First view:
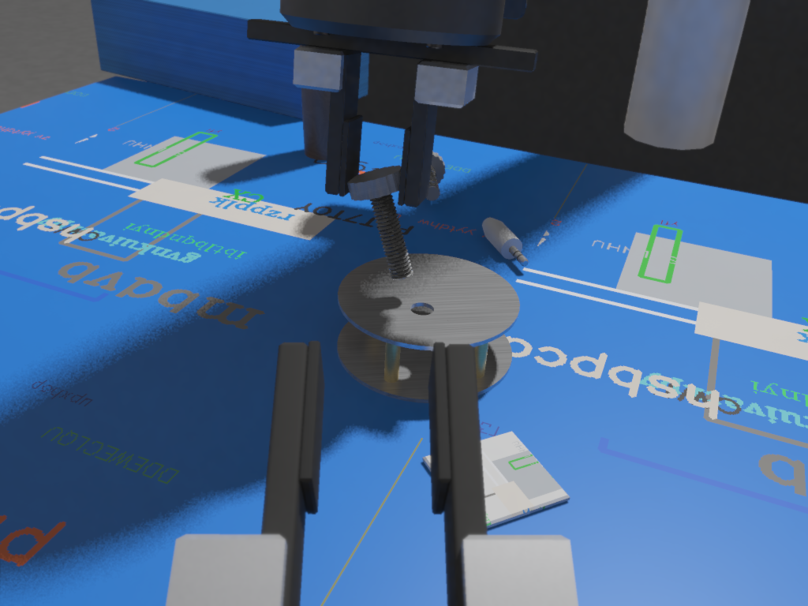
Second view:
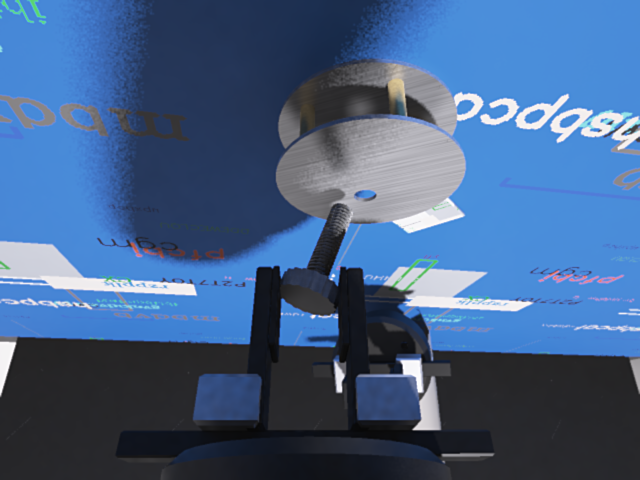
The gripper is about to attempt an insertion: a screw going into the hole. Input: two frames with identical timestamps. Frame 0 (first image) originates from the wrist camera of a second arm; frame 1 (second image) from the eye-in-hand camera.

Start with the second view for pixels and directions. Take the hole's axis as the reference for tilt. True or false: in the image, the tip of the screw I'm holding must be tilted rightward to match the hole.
False
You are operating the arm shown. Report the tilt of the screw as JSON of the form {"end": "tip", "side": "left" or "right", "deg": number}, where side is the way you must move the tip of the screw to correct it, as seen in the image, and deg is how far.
{"end": "tip", "side": "left", "deg": 19}
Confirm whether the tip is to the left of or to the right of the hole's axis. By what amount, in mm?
Left, 8 mm
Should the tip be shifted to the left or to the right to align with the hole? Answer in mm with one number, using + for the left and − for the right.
-8
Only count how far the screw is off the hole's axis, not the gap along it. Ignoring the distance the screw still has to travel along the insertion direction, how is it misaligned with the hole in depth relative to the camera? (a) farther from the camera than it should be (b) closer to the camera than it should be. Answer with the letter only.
b
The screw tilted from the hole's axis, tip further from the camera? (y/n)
Yes
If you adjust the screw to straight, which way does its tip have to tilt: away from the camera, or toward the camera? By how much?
Toward the camera, 9 degrees
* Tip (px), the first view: (402, 275)
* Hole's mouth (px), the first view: (422, 308)
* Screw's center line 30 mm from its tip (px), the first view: (379, 191)
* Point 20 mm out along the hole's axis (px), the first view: (426, 256)
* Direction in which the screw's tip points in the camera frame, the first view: [0.25, 0.91, 0.33]
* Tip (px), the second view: (342, 209)
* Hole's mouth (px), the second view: (365, 195)
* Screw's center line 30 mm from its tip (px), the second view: (312, 283)
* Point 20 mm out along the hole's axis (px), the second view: (367, 245)
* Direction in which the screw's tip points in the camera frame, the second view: [0.33, -0.80, 0.50]
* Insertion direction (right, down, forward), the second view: [0.00, -0.91, 0.42]
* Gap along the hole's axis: 9 mm
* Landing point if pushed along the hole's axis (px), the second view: (342, 188)
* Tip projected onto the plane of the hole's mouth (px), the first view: (401, 297)
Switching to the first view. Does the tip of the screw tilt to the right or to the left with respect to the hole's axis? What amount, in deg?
Right, 18 deg
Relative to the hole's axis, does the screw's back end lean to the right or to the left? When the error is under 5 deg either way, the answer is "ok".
Left
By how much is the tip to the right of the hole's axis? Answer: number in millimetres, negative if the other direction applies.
-7
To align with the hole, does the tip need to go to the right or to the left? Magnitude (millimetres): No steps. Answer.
Right, 7 mm
